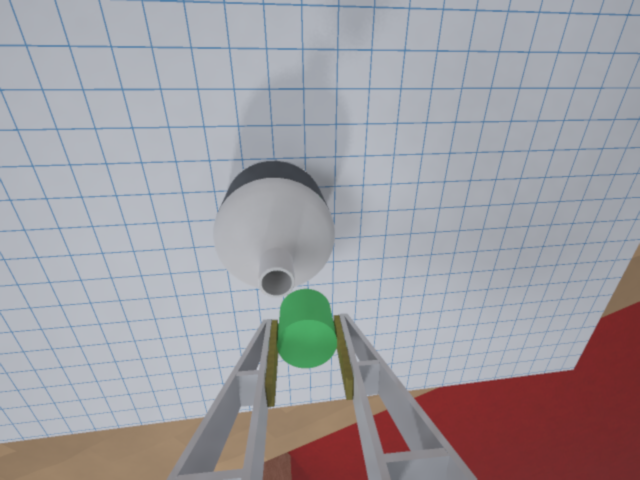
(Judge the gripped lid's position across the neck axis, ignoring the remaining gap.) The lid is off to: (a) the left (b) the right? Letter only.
b
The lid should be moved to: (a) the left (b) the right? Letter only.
a
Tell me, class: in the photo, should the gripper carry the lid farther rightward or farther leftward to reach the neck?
It should carry it farther leftward.
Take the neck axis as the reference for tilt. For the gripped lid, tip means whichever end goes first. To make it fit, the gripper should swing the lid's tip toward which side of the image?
Left
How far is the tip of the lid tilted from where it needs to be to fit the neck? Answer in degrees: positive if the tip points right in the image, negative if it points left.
+3°
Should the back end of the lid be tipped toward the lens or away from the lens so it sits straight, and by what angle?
Away from the lens, 5°
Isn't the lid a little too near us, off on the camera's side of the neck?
No
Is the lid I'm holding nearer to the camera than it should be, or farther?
It's farther than it should be.
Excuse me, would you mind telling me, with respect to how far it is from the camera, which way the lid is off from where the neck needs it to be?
Too far from the camera
